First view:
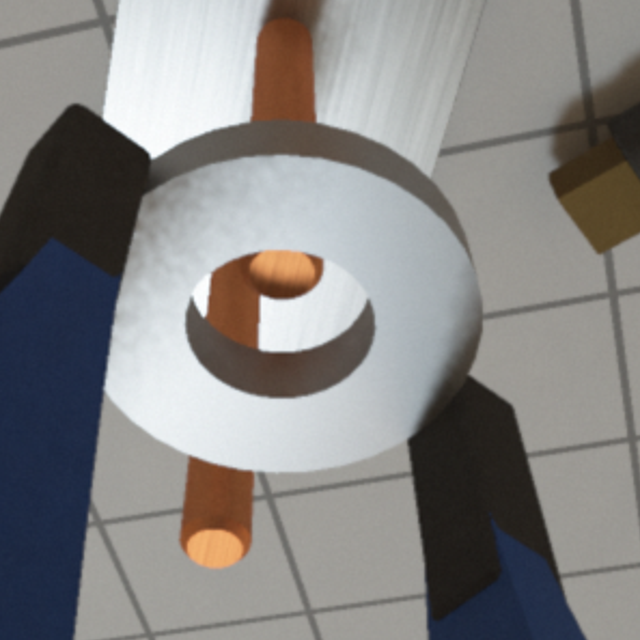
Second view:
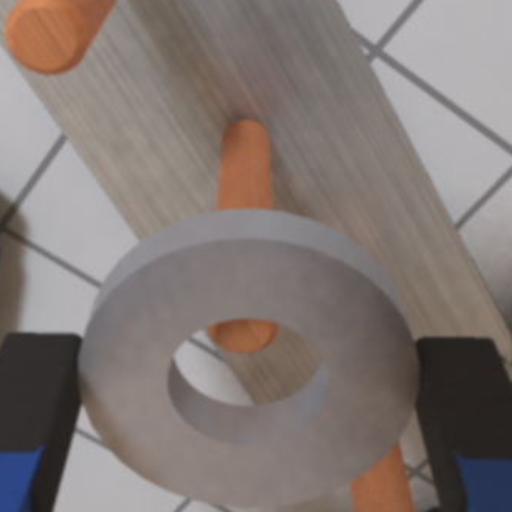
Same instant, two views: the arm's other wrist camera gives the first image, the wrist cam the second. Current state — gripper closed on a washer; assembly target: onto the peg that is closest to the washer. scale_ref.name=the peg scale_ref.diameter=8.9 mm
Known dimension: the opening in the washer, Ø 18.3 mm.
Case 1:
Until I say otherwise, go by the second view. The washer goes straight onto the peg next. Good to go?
Yes. It's lined up and straight, so slide it straight on.
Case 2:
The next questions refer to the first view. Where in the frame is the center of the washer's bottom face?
(280, 282)
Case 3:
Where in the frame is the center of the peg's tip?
(281, 273)
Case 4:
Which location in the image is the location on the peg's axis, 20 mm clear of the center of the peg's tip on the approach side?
(280, 427)
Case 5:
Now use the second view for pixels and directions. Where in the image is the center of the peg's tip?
(242, 330)
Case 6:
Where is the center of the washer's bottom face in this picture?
(248, 347)
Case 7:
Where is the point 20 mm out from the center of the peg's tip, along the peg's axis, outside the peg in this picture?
(240, 457)
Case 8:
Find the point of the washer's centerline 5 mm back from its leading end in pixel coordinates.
(247, 375)
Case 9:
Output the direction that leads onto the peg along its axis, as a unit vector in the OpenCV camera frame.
[0.02, -0.40, 0.92]
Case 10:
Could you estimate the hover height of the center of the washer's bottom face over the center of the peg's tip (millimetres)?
2.4 mm
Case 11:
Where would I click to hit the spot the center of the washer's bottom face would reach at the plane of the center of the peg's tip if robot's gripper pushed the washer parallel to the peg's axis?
(248, 334)
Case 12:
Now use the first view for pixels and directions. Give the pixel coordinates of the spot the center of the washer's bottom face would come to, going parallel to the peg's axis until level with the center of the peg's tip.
(280, 266)
